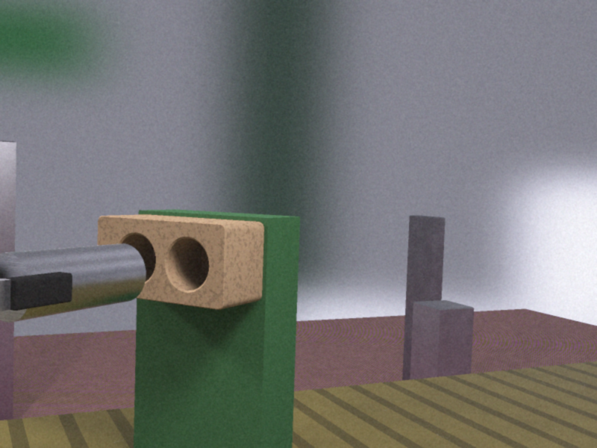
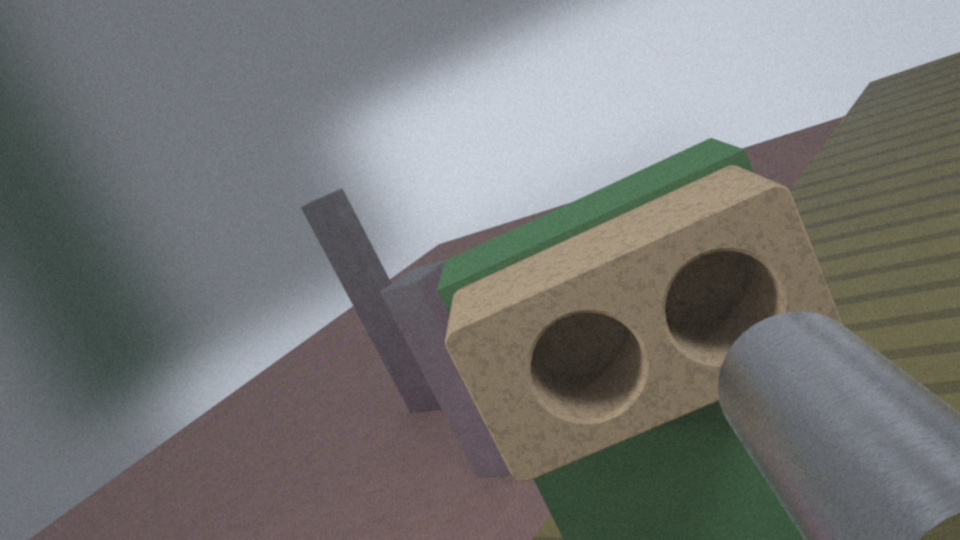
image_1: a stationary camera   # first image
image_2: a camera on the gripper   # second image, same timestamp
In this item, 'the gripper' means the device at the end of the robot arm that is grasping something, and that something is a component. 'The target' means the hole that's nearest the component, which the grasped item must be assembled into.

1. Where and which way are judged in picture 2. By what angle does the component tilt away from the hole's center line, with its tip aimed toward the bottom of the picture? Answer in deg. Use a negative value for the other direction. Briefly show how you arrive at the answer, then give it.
Tip at (793, 383)
50 mm back along its center line: (916, 515)
If it were straight, that would be at (916, 515)
The difference has a component of 0.0 px toward the bottom of the picture
At about 6.43 px/mm, that's 0.0 / 6.43 = 0.0 mm
Its rear end leans asin(0.0 / 50) = 0° that way
So: 0

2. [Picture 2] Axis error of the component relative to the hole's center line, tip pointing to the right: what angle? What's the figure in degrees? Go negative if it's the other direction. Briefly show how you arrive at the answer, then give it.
Tip at (793, 383)
50 mm back along its center line: (916, 515)
If it were straight, that would be at (916, 515)
The difference has a component of 0.0 px to the left
At about 7.15 px/mm, that's 0.0 / 7.15 = 0.0 mm
Its rear end leans asin(0.0 / 50) = 0° that way
So: 0
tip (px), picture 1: (123, 272)
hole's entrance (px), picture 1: (186, 264)
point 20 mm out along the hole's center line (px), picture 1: (164, 267)
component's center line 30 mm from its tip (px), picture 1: (79, 278)
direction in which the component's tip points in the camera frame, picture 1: [0.49, -0.03, 0.87]
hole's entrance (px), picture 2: (724, 308)
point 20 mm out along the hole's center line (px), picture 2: (746, 332)
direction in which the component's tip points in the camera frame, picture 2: [0.02, -0.24, 0.97]
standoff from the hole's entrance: 52.2 mm
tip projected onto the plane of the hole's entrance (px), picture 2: (723, 308)
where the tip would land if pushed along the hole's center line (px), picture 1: (186, 264)

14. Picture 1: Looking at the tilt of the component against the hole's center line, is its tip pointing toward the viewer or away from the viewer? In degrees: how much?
0°
